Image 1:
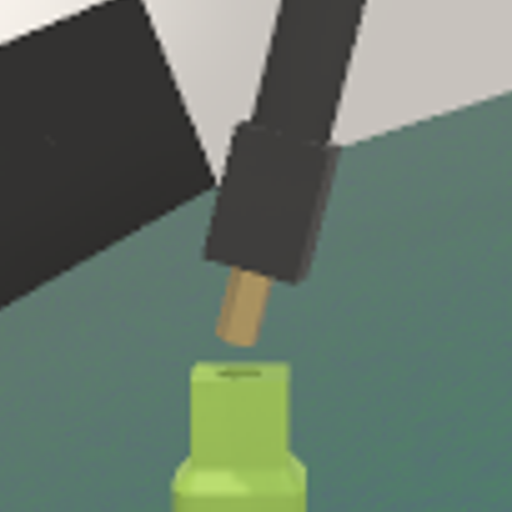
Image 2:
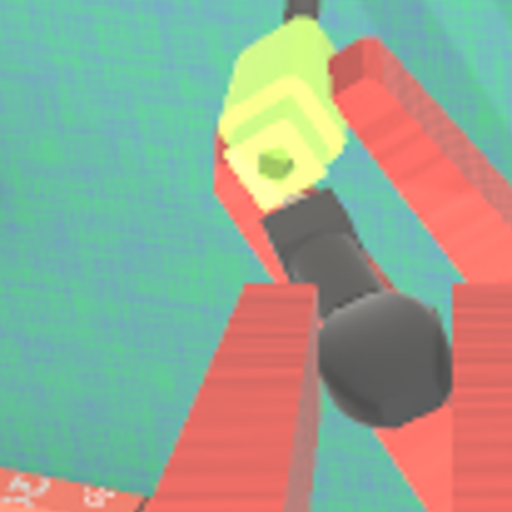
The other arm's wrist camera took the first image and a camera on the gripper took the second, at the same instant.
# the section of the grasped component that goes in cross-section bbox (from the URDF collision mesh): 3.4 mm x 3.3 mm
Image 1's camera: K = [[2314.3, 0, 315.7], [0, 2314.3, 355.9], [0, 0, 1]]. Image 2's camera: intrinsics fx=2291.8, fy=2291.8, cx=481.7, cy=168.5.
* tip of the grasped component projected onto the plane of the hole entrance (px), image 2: (296, 195)

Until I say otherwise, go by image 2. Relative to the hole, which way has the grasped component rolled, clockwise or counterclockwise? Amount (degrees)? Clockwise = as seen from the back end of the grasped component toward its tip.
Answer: Unclear from this view: somewhere between 25° clockwise and 13° counterclockwise. A closer look or another angle would help.
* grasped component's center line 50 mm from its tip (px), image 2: (391, 369)
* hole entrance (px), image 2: (275, 164)
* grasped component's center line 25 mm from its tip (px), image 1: (316, 29)
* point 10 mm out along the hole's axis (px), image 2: (268, 201)
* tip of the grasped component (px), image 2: (294, 207)
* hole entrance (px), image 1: (240, 373)
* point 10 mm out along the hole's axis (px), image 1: (239, 249)

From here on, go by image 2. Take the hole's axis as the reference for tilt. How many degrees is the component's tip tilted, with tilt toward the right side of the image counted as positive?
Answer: -11°

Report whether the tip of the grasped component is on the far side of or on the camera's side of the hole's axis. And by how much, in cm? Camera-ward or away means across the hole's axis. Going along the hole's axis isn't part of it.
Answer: far side, 0.3 cm

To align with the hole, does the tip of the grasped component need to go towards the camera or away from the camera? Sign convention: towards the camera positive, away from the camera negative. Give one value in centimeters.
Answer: 0.3

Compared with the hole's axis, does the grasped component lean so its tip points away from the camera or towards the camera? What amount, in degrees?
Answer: away, 9°

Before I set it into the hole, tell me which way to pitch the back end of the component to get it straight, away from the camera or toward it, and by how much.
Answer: Away from the camera by 9°
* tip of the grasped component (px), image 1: (236, 340)
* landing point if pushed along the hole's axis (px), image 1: (236, 382)
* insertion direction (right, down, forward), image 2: [-0.01, -0.36, 0.93]
